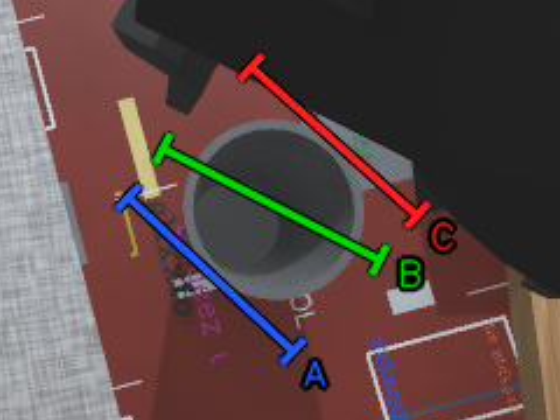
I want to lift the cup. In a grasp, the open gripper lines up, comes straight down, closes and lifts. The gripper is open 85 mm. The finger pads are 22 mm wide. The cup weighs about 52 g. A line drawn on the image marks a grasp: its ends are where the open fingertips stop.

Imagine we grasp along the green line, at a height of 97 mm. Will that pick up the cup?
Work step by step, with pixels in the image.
Open fingertips: (163, 148) and (379, 260)
Way in: clear.
Between the pads: nothing. They close 7 mm short of it.
Answer: No
